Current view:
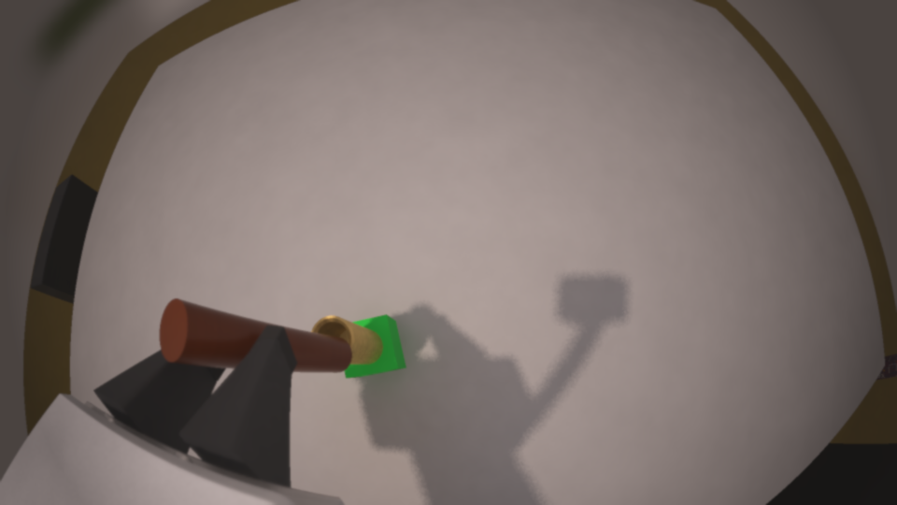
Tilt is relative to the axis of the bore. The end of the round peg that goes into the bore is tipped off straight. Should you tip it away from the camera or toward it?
away
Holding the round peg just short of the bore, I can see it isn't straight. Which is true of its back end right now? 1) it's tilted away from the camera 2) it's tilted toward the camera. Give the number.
1
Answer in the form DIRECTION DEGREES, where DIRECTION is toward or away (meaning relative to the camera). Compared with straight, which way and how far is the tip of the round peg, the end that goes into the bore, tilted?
toward 11
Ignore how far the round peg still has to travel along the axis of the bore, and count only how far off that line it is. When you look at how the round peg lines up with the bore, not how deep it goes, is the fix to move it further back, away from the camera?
Yes
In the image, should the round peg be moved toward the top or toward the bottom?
Top
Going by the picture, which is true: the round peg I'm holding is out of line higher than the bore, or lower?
lower
